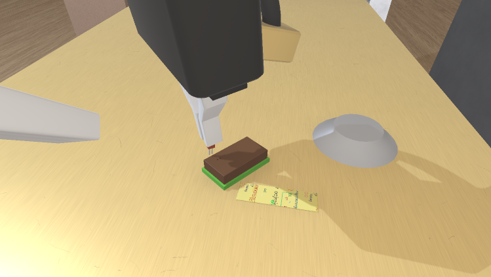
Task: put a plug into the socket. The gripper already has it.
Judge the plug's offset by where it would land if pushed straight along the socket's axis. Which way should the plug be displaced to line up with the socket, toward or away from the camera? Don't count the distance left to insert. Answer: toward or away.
toward
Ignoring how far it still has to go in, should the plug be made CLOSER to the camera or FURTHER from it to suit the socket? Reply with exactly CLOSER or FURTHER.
CLOSER
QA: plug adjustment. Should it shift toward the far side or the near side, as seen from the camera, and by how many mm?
Near side, 5.4 mm
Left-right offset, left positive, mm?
6.7 mm
